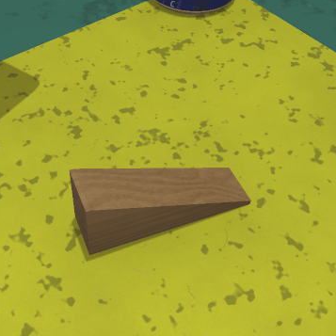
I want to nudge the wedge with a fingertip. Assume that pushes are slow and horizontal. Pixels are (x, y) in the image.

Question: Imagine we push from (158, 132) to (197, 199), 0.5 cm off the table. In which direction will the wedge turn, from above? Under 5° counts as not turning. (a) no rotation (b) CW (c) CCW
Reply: b
